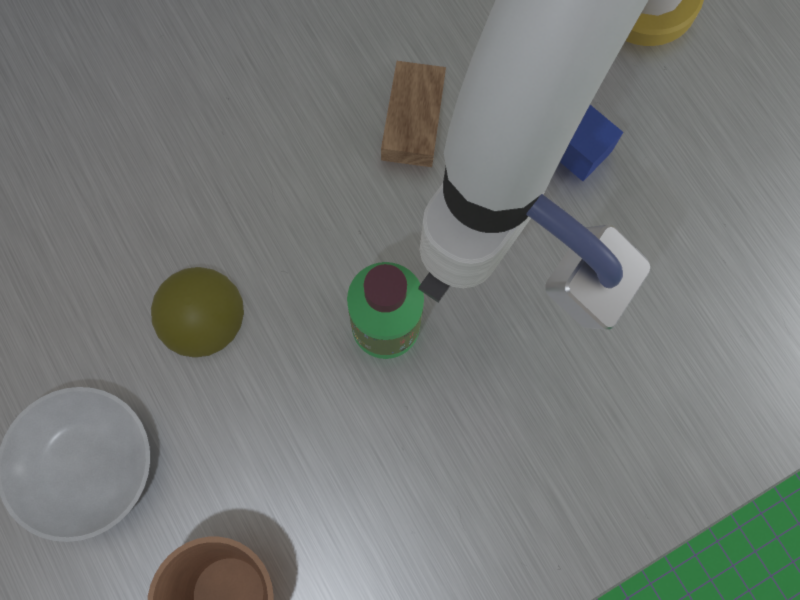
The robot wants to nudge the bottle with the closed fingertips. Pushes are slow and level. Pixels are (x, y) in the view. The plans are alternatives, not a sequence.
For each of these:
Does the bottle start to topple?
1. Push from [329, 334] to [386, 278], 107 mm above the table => Yes
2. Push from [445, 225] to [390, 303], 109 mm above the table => Yes
